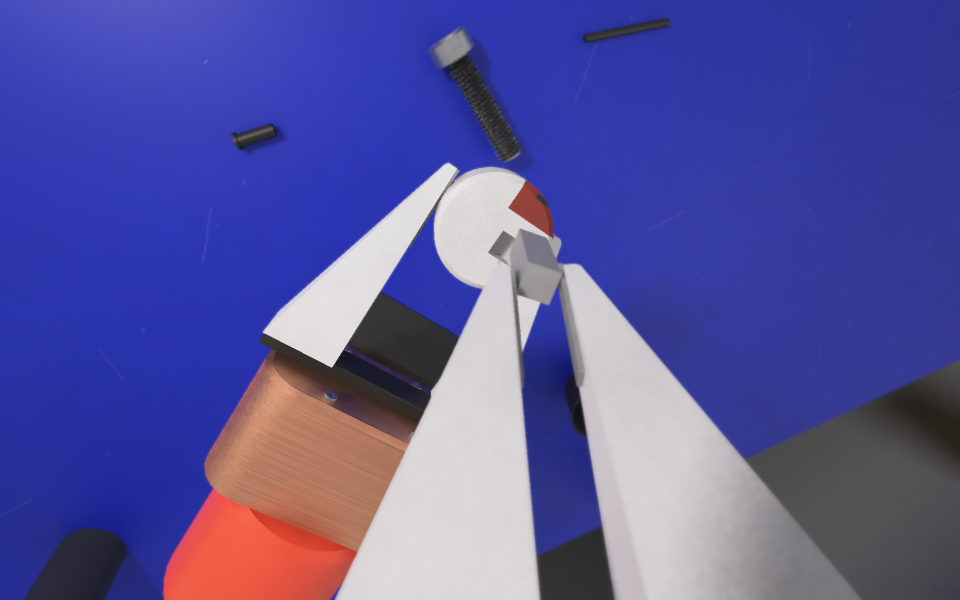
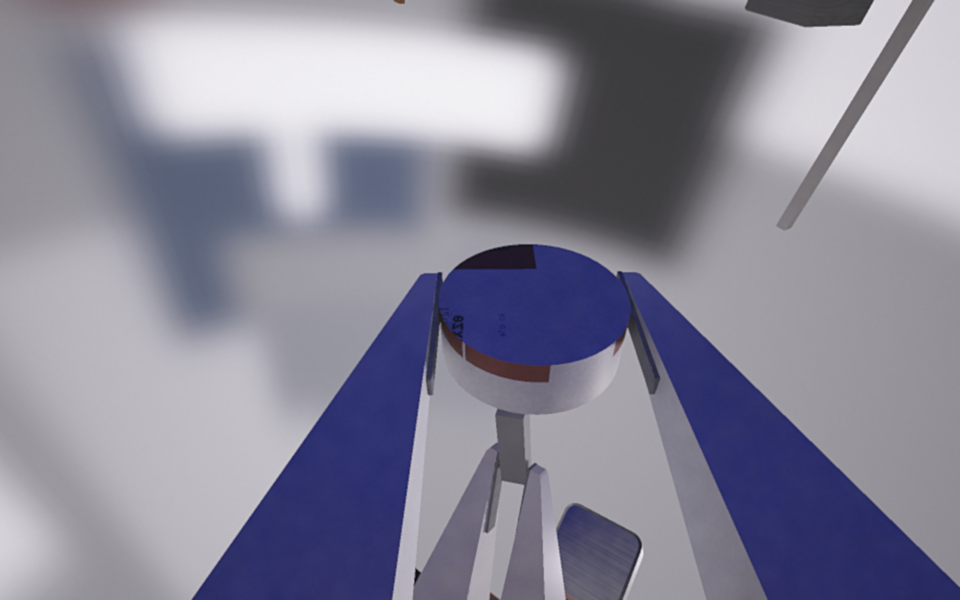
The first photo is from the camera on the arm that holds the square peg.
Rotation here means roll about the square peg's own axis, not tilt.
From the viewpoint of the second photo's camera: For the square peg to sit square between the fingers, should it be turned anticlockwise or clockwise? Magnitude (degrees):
21 degrees clockwise
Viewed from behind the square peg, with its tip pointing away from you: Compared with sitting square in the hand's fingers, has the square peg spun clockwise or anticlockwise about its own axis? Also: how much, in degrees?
21 degrees clockwise
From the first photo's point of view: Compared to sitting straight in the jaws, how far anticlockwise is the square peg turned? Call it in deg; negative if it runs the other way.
-21
